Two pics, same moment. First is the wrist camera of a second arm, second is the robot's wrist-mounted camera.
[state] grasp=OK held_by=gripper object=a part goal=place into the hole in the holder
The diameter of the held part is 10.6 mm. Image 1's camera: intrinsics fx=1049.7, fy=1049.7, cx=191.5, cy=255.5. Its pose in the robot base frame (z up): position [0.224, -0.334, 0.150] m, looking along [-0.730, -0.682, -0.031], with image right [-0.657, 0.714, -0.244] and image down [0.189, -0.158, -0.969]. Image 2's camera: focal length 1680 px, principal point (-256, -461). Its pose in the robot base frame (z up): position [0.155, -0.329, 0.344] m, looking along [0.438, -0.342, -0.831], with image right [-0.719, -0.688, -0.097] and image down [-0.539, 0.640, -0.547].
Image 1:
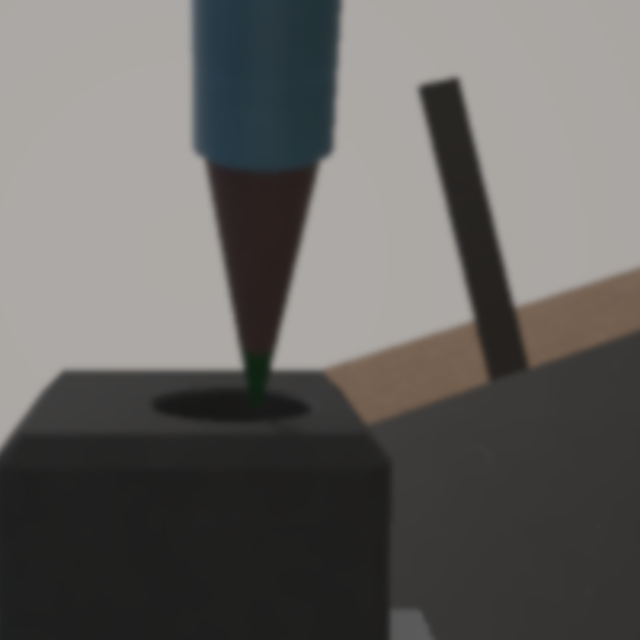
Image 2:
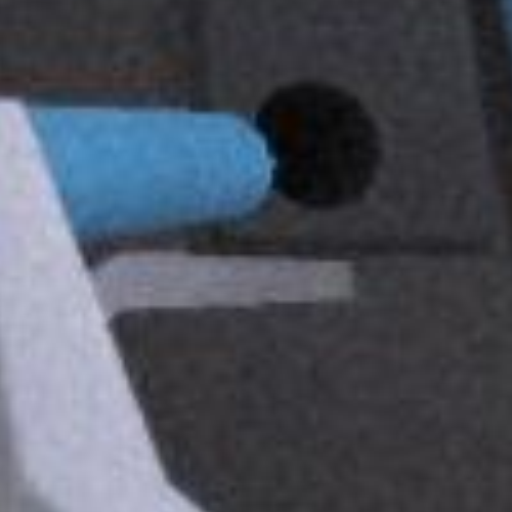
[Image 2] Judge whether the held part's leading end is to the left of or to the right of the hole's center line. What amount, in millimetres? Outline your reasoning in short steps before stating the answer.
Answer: Leading end at (271, 161), hole at (315, 145)
Gap along the axis ≈ 1.2 mm
Pushed straight in, it lands at (269, 161)
Its miss has a component of 47.1 px to the left
Scale that way ≈ 8.72 px/mm
Offset = 47.1 / 8.72 = 5.4 mm
Answer: left, 5.4 mm

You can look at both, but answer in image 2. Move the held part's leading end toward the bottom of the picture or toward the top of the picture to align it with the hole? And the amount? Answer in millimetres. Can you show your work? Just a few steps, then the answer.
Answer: Leading end at (271, 161), hole at (315, 145)
Gap along the axis ≈ 1.2 mm
Pushed straight in, it lands at (269, 161)
Its miss has a component of 16.1 px toward the bottom of the picture
Scale that way ≈ 9.04 px/mm
Offset = 16.1 / 9.04 = 1.8 mm
Answer: up, 1.8 mm
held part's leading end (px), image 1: (256, 403)
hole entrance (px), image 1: (232, 403)
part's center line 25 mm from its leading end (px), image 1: (263, 118)
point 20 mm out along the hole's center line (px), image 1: (233, 179)
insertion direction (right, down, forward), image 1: [0.00, 1.00, 0.07]
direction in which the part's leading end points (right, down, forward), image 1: [0.01, 0.90, 0.43]
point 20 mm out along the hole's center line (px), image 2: (350, 147)
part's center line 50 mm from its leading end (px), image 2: (145, 169)
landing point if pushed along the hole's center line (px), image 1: (256, 416)

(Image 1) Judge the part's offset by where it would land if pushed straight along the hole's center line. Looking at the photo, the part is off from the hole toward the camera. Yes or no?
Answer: Yes

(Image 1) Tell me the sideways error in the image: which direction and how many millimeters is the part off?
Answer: Right, 2.0 mm
